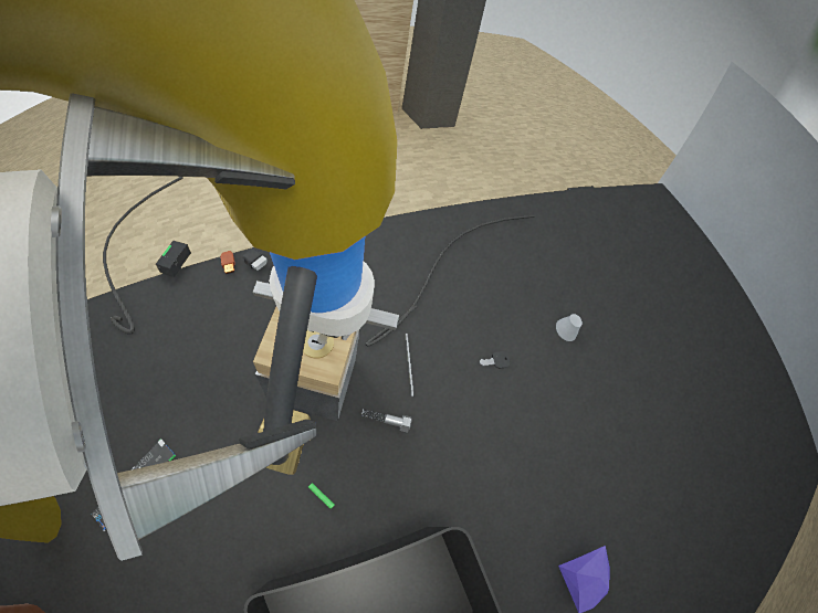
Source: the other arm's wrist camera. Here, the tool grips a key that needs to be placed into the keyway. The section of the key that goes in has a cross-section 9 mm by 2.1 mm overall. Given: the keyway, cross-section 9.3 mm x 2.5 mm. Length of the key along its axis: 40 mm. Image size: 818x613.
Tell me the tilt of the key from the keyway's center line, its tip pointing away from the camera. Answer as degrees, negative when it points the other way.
+4

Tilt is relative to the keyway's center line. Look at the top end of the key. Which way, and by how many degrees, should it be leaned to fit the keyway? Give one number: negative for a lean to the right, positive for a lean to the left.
+12°

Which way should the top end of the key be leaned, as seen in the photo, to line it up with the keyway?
Left

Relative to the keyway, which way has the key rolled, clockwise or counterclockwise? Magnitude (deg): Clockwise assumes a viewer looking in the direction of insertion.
Can't tell exactly from this view: somewhere between 11 degrees clockwise and 17 degrees counterclockwise. I'd look again from closer, or from another side.
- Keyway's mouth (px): (316, 342)
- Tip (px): (321, 342)
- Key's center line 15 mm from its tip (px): (325, 335)
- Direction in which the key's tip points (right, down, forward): [-0.26, 0.42, 0.87]
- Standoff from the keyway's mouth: 0.16 cm
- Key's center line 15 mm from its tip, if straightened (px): (321, 334)
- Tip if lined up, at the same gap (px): (316, 341)
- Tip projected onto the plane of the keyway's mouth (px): (321, 343)
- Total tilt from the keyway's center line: 13 degrees
